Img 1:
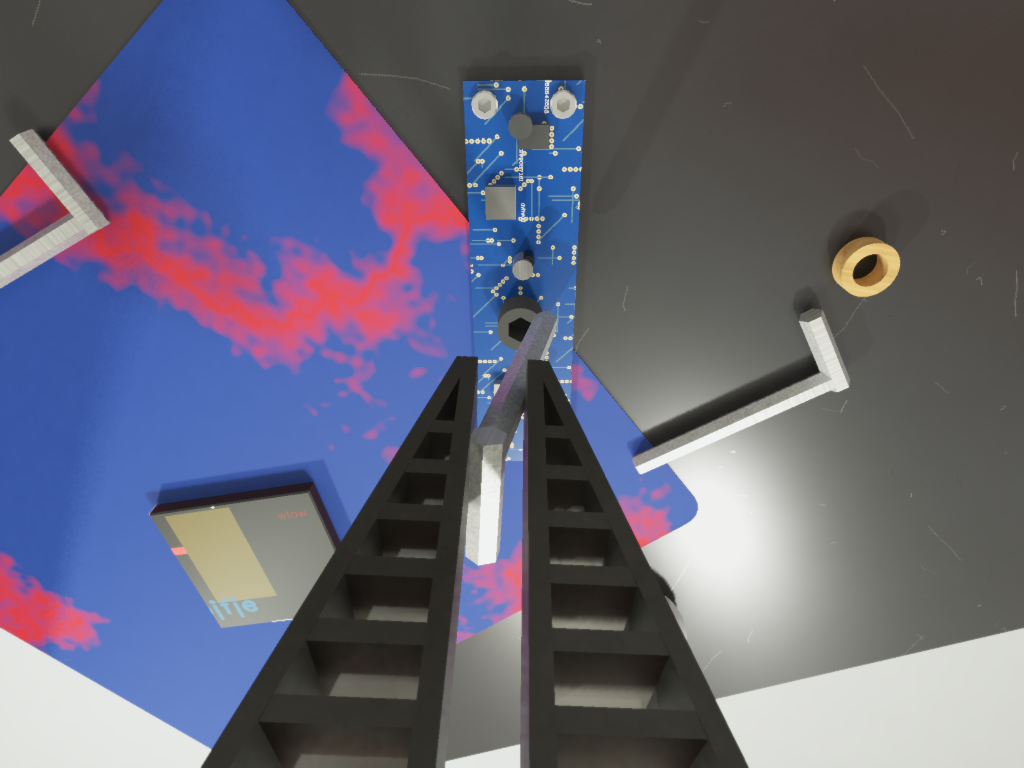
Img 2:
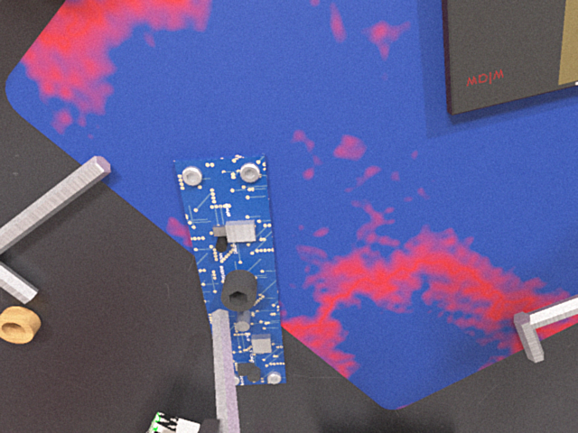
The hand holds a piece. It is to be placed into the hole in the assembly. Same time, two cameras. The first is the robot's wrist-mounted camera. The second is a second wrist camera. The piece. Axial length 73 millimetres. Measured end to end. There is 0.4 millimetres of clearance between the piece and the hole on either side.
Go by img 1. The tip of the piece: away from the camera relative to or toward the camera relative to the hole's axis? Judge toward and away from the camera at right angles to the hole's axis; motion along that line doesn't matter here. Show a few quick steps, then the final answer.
Img 1: tip at (546, 321), hole at (520, 329)
Img 2: tip at (220, 314), hole at (238, 298)
Let g be the gap along the axis, d the offset away from img 1's camera, and s the offset to the right in img 1
s ≈ 7.5 mm
In img 1 it looks -2.6 mm out along the axis: 0.42 g + 0.91 d - 0.04 s = -2.6
In img 2 it looks 6.9 mm out along the axis: 0.68 g - 0.71 d + 0.19 s = 6.9
Solving: g = 3.7 mm, d = -4.2 mm
Final answer: toward
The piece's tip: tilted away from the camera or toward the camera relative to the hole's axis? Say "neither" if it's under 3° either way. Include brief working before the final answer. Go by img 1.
Tip at (546, 321)
50 mm back along its center line: (509, 402)
If it were straight, that would be at (552, 417)
The difference has a component of 12.7 px toward the camera
At about 3.96 px/mm, that's 12.7 / 3.96 = 3.2 mm
Its back end leans asin(3.2 / 50) = 4° that way, so its tip points away from the camera
Final answer: away
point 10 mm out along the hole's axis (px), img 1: (520, 345)
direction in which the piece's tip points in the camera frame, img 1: [0.20, -0.44, 0.88]
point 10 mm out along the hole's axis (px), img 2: (235, 317)
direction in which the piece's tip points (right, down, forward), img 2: [-0.20, -0.54, 0.82]
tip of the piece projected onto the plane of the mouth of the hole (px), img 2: (221, 308)
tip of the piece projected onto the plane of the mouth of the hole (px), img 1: (545, 316)
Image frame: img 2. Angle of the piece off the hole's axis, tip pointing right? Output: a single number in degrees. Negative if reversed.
-11
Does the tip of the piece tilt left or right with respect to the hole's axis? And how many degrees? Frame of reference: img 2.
left, 11°
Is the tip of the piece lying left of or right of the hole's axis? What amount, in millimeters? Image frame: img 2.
left, 6.0 mm
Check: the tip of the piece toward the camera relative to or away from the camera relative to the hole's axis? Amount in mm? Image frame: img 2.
away, 6.2 mm
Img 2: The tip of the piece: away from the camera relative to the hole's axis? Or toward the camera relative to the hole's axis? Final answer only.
away
